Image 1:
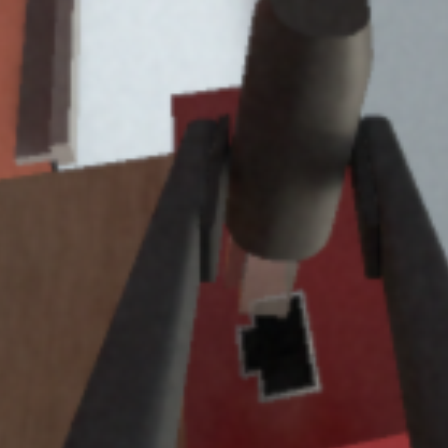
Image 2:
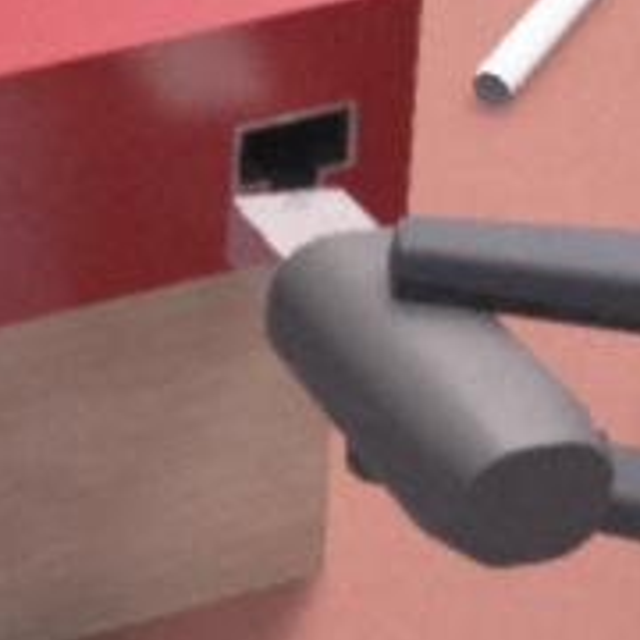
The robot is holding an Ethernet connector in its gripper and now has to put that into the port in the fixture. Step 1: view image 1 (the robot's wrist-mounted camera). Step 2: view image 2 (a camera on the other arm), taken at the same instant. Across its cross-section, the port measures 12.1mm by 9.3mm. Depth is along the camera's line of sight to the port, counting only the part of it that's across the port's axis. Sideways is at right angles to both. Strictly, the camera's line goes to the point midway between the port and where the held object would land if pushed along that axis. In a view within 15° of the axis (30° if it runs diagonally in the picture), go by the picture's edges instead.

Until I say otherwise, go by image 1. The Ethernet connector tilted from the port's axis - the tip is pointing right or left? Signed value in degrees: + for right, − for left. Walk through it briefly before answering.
Tip at (262, 273)
30 mm back along its center line: (293, 121)
If it were straight, that would be at (257, 124)
The difference has a component of 36.5 px right
At about 7.91 px/mm, that's 36.5 / 7.91 = 4.6 mm
Its rear end leans asin(4.6 / 30) = 9° that way, so its tip points left
So: -9
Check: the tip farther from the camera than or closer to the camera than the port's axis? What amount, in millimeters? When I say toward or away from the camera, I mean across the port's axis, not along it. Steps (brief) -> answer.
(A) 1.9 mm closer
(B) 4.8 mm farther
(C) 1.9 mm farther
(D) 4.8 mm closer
Image 1: tip at (262, 273), port at (282, 343)
Image 2: tip at (282, 222), port at (294, 146)
Let g be the gap along the axis, d the offset away from image 1's camera, and s the offset to the right in image 1
s ≈ -2.6 mm
In image 1 it looks 8.2 mm out along the axis: 0.47 g + 0.88 d + 0.02 s = 8.2
In image 2 it looks 5.3 mm out along the axis: 0.69 g - 0.44 d - 0.58 s = 5.3
Solving: g = 8.6 mm, d = 4.8 mm
So: B
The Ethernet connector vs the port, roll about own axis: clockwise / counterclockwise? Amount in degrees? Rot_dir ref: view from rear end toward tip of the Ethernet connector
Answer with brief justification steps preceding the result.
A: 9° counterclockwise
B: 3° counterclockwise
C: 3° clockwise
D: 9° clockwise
Across its tip, its midline runs from (232, 270) to (293, 275)
Matched to the port, that would run from (232, 275) to (292, 270)
So it's rolled about 9° clockwise
So: D
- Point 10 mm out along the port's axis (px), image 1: (282, 300)
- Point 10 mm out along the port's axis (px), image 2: (336, 203)
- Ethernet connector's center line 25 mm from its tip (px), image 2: (395, 348)
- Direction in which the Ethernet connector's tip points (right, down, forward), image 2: [-0.29, -0.39, 0.87]
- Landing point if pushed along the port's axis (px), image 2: (247, 173)
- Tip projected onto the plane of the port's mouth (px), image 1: (264, 309)
